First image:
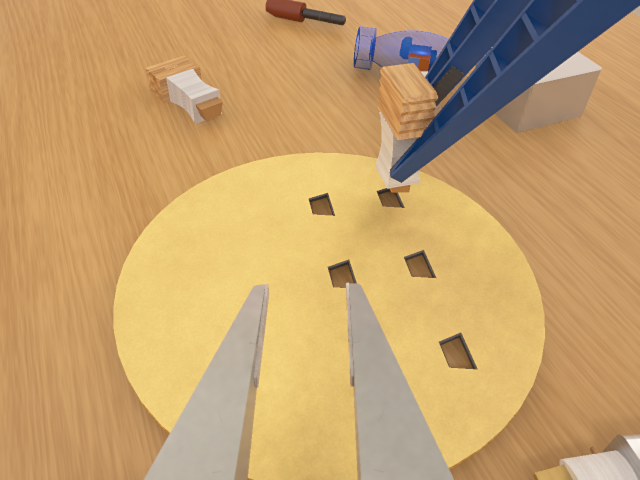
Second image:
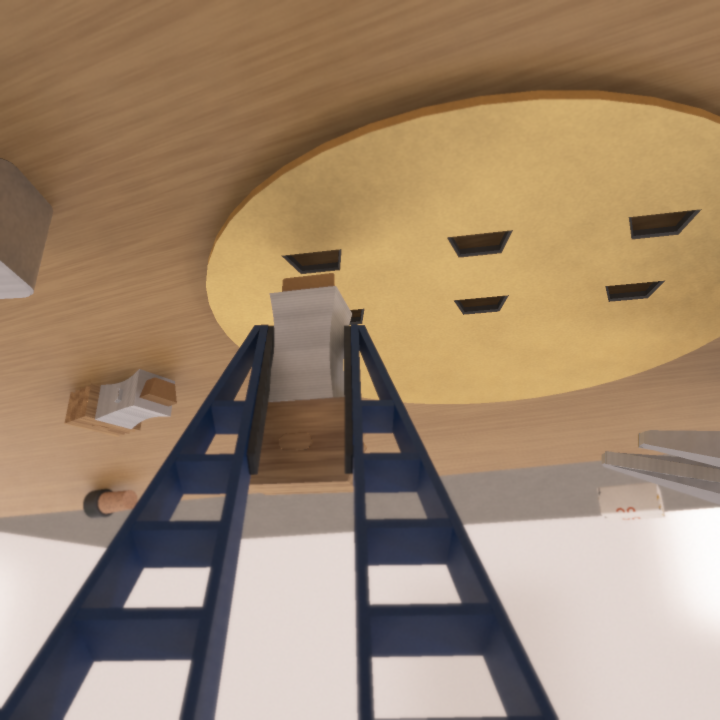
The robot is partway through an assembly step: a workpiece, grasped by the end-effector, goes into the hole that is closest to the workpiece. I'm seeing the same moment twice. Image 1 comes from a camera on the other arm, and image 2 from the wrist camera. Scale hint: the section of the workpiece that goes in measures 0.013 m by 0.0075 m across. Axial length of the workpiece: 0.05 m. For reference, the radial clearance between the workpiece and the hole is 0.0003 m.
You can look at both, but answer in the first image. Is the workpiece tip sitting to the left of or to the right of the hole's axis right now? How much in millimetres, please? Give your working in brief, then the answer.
Tip at x=395, y=184, hole at x=389, y=197
Gap along the axis ≈ 7.0 mm
Pushed straight in, it lands at x=393, y=197
Its miss has a component of 4.2 px right
Scale that way ≈ 2.27 px/mm
Offset = 4.2 / 2.27 = 1.9 mm
=> Right, 1.9 mm
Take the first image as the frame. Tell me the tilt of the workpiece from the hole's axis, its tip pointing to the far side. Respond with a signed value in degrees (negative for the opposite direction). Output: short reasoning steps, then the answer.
If it were straight, the workpiece would be seen about 51° from end-on
It's seen about 51° from end-on
Its back end leans 51 - 51 = 0°
=> 0
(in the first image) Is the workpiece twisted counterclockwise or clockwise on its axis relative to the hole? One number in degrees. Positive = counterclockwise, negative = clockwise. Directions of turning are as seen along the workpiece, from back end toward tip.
3
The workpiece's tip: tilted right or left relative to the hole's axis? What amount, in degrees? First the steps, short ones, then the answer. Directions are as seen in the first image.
Tip at x=395, y=184
50 mm back along its center line: x=408, y=79
If it were straight, that would be at x=413, y=80
The difference has a component of 4.5 px left
At about 2.71 px/mm, that's 4.5 / 2.71 = 1.7 mm
Its back end leans asin(1.7 / 50) = 2° that way, so its tip points right
=> Right, 2°
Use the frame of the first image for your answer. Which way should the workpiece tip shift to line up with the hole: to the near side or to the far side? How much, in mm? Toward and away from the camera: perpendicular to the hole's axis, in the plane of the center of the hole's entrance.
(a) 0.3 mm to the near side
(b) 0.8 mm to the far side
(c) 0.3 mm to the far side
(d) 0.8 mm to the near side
d
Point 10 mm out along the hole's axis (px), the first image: x=392, y=179
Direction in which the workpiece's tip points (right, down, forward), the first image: [0.00, 0.71, 0.70]
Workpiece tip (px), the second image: x=313, y=282
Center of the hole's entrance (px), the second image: x=315, y=262
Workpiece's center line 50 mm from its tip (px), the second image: x=304, y=487
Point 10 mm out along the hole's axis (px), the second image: x=314, y=297
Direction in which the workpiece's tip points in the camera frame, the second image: [0.01, -0.93, 0.37]
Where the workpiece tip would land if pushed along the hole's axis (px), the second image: x=313, y=258
